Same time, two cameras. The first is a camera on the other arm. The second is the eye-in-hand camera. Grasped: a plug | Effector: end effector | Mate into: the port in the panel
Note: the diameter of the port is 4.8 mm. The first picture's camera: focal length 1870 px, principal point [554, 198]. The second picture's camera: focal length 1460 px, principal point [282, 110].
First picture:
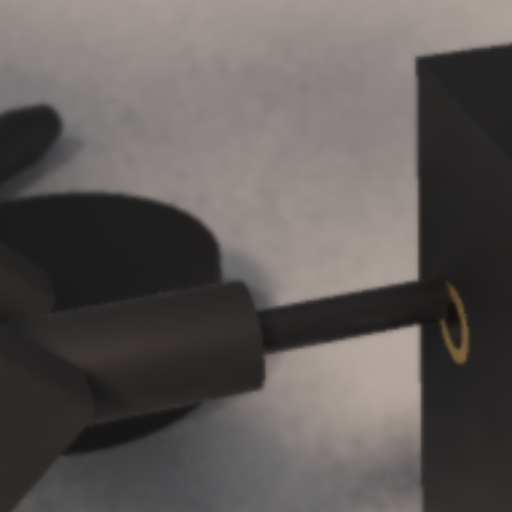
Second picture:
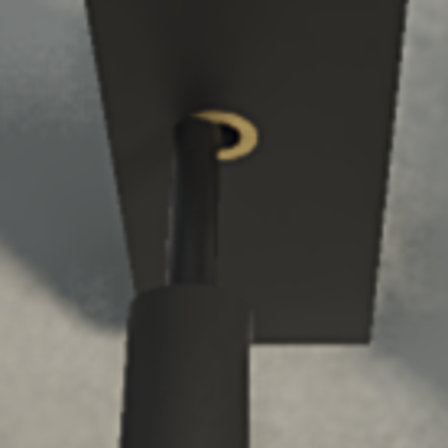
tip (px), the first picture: [446, 297]
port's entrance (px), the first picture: [453, 323]
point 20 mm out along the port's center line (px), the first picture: [234, 366]
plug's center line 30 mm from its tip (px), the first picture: [109, 361]
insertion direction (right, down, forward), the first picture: [0.92, -0.16, 0.36]
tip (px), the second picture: [197, 124]
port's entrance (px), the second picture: [214, 136]
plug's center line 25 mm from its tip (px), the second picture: [186, 395]
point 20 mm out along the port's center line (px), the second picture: [208, 345]
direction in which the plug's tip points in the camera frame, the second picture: [0.00, -0.82, 0.58]
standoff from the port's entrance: 0.1 mm
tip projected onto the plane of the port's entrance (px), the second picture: [197, 123]
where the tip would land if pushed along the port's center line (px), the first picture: [448, 296]

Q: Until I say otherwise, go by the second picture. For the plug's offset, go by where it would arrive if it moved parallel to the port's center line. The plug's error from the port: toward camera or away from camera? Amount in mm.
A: Toward camera, 1.9 mm.

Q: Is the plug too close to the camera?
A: Yes.

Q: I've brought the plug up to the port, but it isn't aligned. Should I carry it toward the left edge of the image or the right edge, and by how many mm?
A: The right edge, 1.6 mm

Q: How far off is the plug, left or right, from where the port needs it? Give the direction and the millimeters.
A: 1.6 mm left

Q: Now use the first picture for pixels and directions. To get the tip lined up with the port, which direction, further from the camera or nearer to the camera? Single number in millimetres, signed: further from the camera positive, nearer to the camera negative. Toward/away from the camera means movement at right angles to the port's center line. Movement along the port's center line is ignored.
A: -0.2

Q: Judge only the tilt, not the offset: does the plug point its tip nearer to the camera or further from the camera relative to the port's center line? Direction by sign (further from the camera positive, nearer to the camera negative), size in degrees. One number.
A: 0
